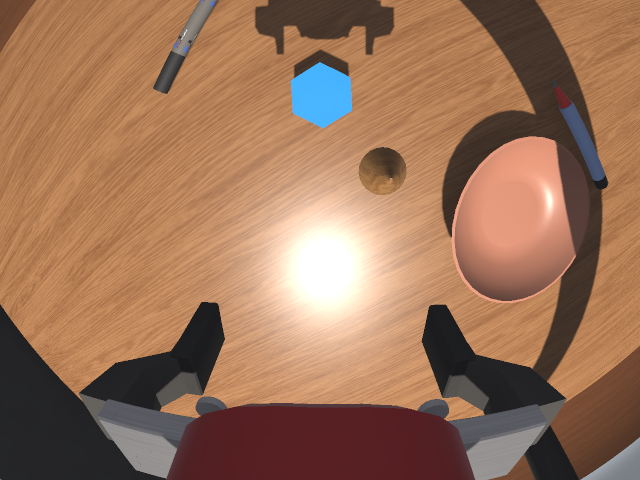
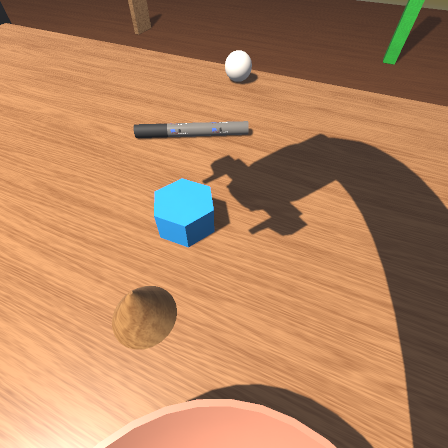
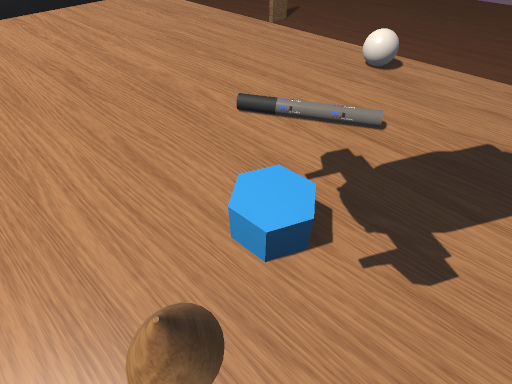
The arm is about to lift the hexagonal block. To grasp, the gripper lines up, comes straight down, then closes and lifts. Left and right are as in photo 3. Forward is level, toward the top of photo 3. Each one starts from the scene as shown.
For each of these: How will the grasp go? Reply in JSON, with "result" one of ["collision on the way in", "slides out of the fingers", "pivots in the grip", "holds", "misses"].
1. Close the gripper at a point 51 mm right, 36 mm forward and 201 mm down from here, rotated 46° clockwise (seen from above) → {"result": "slides out of the fingers"}
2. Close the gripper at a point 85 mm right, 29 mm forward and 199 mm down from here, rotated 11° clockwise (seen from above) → {"result": "holds"}
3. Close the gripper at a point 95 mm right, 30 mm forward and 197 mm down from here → {"result": "holds"}
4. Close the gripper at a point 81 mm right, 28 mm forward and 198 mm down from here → {"result": "holds"}
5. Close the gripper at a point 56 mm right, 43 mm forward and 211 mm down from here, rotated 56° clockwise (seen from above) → {"result": "slides out of the fingers"}
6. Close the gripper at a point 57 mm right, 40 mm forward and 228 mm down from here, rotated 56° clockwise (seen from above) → {"result": "collision on the way in"}
